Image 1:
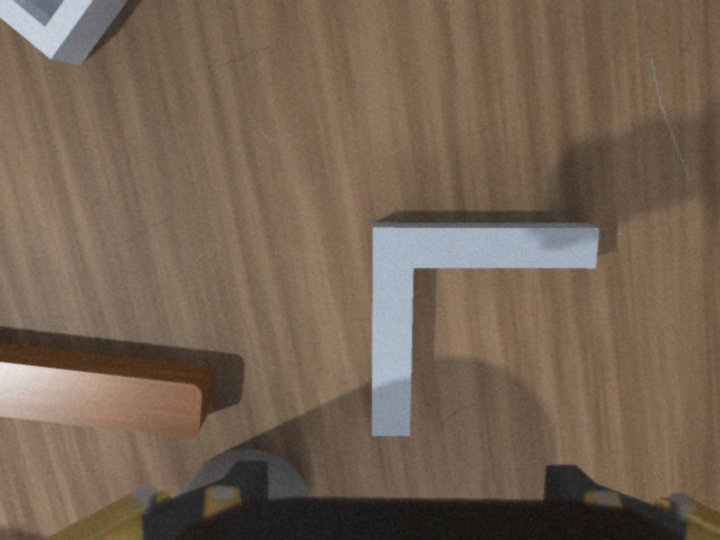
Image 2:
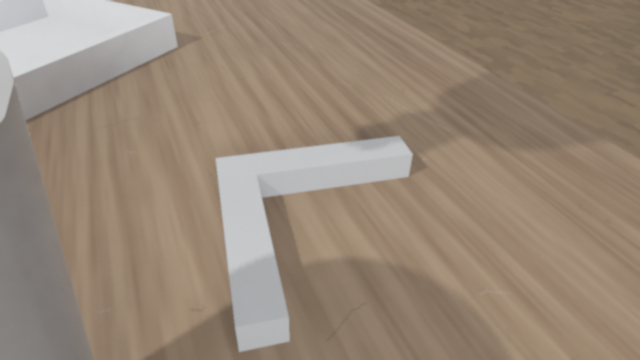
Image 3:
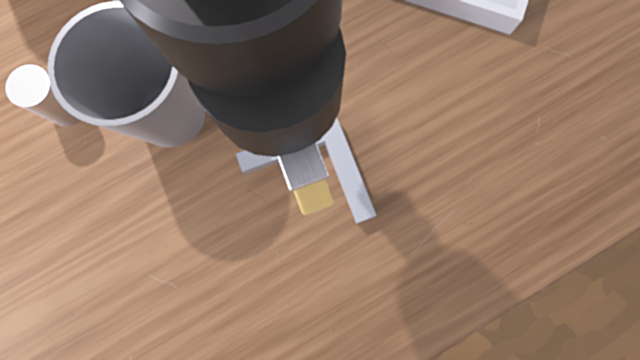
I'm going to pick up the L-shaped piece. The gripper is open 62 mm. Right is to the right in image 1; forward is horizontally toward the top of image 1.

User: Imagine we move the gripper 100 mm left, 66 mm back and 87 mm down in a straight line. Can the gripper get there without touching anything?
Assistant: No.
